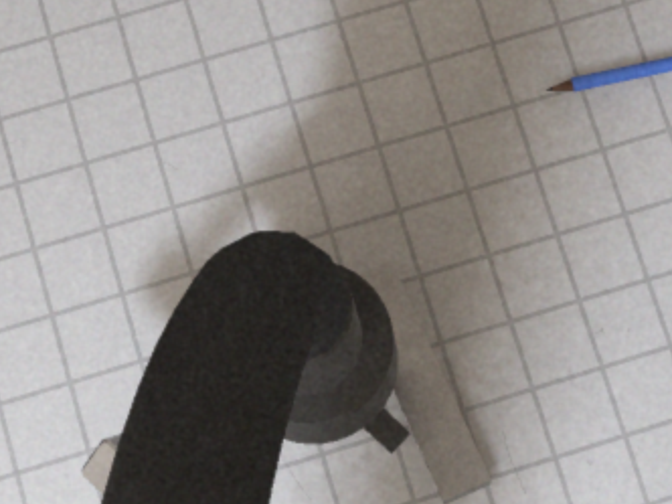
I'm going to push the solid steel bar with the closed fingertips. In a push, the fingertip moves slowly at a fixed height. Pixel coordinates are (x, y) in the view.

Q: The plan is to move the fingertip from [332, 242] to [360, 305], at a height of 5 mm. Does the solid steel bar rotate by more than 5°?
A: No.
